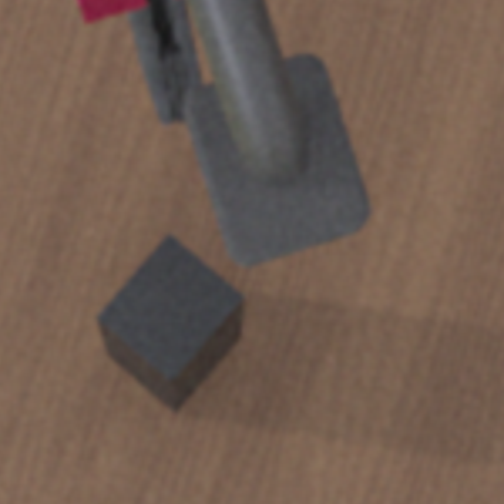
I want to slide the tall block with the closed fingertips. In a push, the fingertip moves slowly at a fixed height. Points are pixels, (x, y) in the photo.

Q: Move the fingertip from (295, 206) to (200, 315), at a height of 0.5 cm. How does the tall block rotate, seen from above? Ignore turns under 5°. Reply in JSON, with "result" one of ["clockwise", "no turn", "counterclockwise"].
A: {"result": "no turn"}
